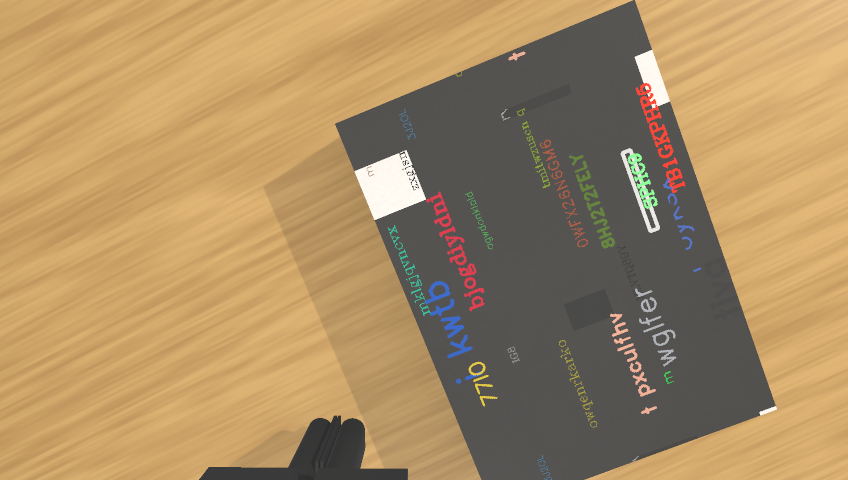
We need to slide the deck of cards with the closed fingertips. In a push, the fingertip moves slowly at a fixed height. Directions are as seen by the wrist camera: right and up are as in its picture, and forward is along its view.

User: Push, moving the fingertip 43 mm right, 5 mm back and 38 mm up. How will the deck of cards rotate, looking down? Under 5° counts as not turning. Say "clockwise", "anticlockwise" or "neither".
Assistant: neither
